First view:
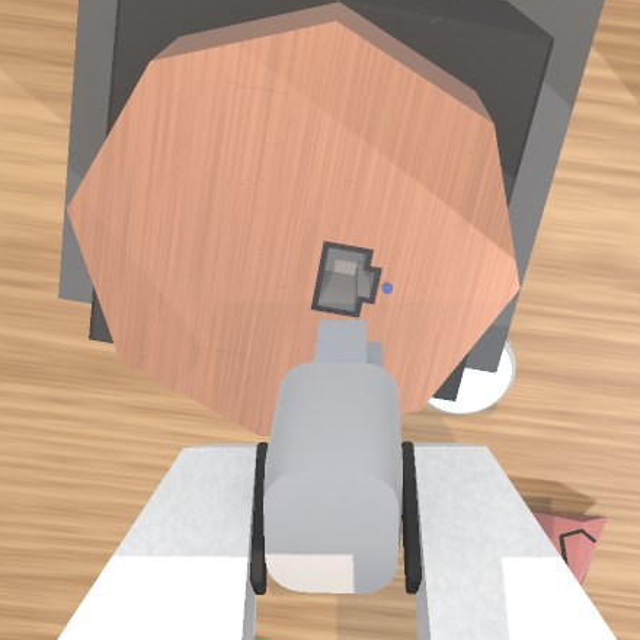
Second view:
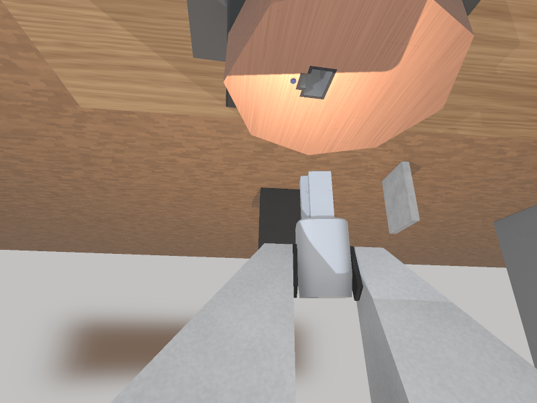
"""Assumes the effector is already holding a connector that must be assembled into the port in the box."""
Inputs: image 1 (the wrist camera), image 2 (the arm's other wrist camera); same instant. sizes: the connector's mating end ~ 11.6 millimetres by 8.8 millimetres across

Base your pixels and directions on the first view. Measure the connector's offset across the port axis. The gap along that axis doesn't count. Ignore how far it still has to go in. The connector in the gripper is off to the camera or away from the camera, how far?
To the camera, 5.1 mm.
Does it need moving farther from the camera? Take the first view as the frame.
Yes.
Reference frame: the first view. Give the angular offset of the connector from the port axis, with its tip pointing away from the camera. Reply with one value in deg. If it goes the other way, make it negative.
3
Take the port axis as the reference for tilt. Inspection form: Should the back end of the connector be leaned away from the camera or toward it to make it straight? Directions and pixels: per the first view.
The back end should be leaned 3° away from the camera.
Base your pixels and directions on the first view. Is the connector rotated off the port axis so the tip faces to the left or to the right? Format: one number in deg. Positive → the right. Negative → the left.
1
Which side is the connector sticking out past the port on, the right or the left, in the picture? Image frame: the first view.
right
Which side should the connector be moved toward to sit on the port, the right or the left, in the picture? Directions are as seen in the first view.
left
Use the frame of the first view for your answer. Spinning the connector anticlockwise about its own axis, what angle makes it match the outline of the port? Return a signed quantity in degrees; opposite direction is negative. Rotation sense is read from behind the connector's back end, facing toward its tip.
-10
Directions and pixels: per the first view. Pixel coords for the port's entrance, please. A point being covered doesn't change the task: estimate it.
(341, 280)
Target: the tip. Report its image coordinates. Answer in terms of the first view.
(343, 356)
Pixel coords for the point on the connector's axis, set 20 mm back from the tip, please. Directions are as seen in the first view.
(337, 440)
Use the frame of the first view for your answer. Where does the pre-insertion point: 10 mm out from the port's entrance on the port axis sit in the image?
(340, 306)
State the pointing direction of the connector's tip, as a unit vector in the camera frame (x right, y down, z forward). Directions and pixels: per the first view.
[0.04, -0.30, 0.95]
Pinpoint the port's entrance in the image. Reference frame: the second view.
(317, 83)
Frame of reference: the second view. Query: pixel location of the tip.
(317, 178)
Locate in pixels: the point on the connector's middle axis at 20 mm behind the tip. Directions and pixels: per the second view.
(321, 240)
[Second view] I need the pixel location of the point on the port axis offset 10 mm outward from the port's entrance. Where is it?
(318, 107)
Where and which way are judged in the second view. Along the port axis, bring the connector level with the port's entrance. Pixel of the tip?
(313, 94)
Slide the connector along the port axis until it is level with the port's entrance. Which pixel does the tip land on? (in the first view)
(346, 254)
